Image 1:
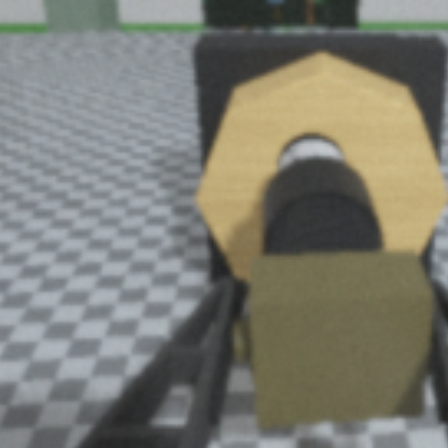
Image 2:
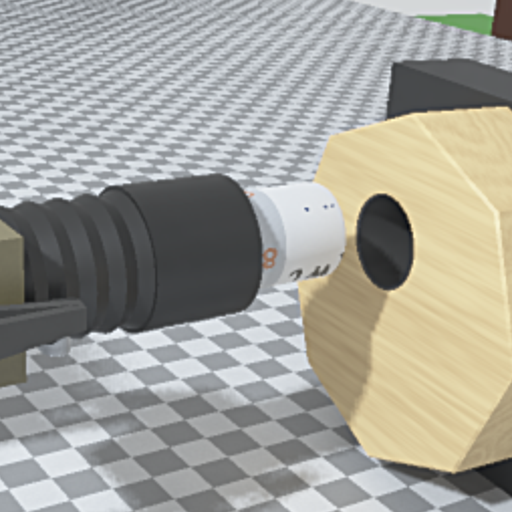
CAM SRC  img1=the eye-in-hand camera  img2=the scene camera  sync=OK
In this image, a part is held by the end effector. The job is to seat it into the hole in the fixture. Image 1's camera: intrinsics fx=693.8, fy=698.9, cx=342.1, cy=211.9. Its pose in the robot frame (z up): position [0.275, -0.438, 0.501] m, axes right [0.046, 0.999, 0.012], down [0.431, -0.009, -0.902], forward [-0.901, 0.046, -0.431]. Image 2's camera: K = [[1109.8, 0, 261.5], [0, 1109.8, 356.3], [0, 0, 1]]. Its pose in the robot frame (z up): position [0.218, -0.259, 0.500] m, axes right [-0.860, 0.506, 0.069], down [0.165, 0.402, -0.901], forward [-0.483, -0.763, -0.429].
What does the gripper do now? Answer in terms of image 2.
Swing the part's back end 3° away from the camera, pivoting on its tip. Move the part 5 mm down in the image and 2 mm away from the camera. Then guide it straight in.
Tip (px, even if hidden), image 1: (311, 172)
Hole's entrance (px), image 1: (311, 165)
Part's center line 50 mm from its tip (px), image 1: (325, 259)
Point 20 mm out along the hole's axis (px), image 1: (311, 191)
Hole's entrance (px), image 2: (383, 242)
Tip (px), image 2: (318, 229)
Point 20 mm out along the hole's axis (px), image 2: (305, 253)
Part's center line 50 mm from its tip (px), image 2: (97, 264)
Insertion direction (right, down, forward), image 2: [0.86, -0.16, 0.48]
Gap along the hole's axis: 18 mm
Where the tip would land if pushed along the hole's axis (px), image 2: (386, 220)
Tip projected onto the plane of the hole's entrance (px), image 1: (311, 150)
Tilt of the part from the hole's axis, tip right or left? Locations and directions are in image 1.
Left
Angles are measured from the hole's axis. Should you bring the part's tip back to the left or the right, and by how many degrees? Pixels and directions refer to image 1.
The right, 3°
